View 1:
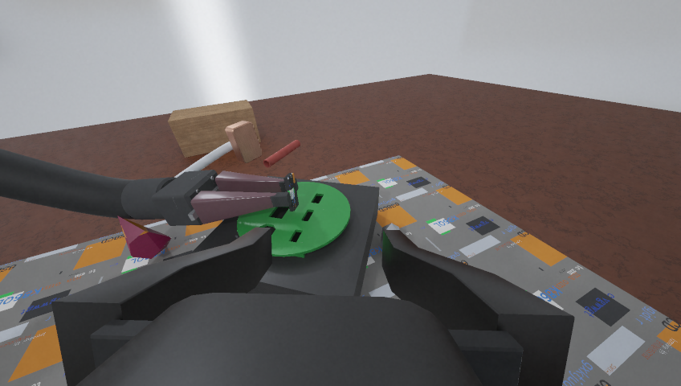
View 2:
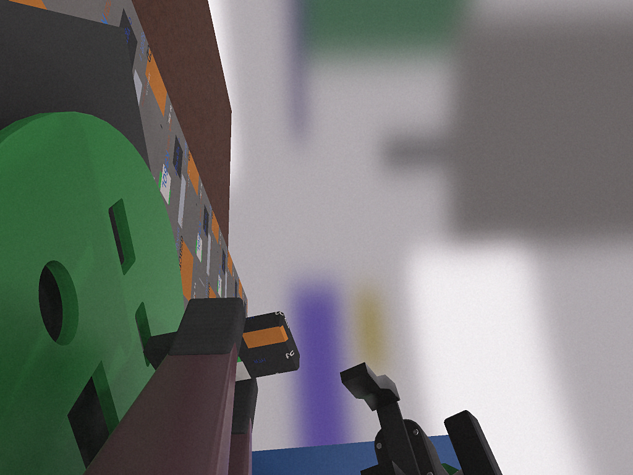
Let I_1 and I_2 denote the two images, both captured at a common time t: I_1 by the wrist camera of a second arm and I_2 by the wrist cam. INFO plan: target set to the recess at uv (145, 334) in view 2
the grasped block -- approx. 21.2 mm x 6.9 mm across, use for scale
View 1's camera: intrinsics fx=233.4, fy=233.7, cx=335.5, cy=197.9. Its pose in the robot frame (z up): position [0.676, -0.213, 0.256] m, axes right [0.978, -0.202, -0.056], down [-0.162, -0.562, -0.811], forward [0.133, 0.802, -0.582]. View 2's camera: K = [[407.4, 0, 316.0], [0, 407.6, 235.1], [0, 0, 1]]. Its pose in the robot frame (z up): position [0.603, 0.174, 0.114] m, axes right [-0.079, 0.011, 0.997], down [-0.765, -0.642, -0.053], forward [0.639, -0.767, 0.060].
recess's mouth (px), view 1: (307, 215)
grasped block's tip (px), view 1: (294, 208)
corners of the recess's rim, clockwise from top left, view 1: (307, 209), (314, 210), (307, 221), (300, 220)
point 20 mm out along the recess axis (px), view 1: (305, 203)
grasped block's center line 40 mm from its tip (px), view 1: (289, 179)
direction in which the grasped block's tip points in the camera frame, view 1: [0.09, 0.92, 0.38]
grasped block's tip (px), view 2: (158, 365)
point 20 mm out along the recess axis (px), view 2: (199, 330)
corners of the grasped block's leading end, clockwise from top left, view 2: (148, 339), (173, 377), (169, 390), (142, 352)
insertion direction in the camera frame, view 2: [-1.00, 0.05, -0.06]
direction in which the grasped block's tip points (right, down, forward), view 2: [-0.97, 0.21, 0.11]
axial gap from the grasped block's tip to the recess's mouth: 10 mm
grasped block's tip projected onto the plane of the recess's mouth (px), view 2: (129, 367)
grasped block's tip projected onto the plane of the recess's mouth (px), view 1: (295, 213)
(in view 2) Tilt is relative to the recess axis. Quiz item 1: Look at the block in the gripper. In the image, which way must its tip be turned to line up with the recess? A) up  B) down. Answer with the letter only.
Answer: A
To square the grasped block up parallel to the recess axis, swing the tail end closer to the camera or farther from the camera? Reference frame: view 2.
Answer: farther
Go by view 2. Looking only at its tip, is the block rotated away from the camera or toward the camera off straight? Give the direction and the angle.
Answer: Away from the camera, 12°
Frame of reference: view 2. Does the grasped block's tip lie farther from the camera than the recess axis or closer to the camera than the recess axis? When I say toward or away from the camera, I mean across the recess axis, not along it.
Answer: closer
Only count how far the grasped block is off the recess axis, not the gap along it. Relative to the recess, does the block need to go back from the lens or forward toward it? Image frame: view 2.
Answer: Back from the lens, 14 mm.
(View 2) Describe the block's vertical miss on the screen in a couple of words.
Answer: Too far down
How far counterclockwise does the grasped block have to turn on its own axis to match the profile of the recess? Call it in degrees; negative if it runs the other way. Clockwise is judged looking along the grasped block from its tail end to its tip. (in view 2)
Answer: -9
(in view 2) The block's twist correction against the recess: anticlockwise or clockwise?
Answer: The twist correction is clockwise.
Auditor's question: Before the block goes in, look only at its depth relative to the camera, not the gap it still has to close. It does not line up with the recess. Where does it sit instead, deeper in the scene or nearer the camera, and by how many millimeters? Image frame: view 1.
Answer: Deeper in the scene, 8 mm
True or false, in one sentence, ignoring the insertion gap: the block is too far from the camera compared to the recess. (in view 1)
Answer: True, it is too far from the camera.
